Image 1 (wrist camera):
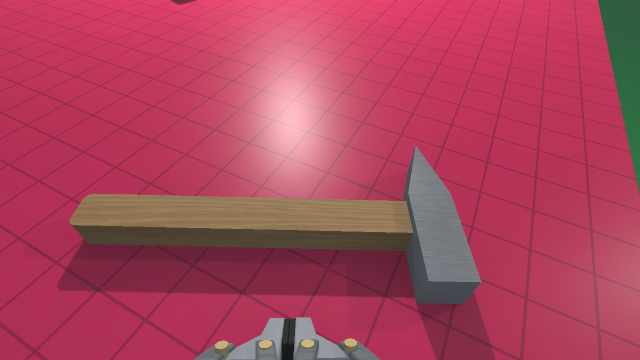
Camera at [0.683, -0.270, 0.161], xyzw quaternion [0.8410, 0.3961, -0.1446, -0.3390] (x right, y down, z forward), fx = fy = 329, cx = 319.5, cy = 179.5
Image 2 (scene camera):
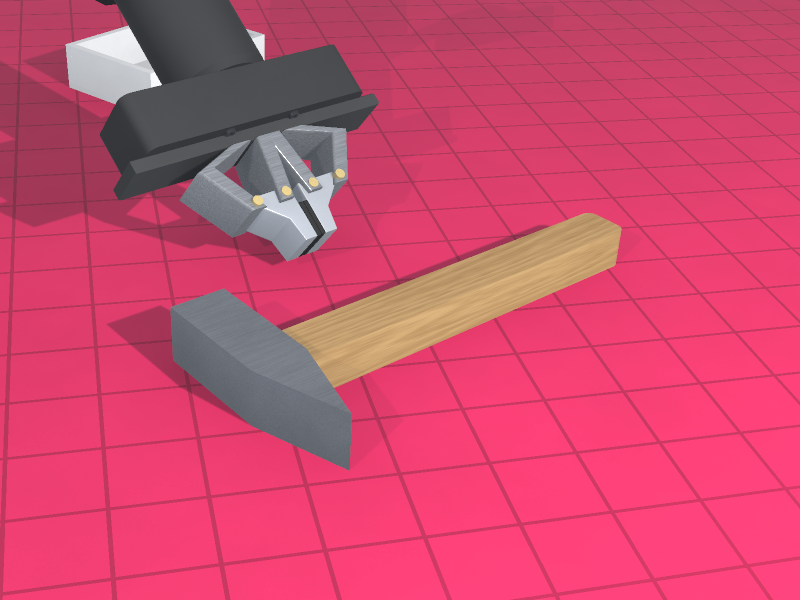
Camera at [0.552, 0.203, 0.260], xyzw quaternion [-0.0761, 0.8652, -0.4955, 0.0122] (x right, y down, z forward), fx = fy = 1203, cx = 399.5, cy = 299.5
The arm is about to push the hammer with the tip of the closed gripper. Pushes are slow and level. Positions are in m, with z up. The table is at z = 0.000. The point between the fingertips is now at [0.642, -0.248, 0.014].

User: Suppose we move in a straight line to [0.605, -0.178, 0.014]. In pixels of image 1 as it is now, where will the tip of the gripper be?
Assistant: [349, 205]

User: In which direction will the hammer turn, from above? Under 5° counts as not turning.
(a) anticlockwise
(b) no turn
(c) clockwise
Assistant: c

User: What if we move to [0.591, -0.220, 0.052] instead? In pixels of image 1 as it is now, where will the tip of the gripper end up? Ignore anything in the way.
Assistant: [269, 179]

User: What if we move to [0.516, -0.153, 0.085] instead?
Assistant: [286, 17]
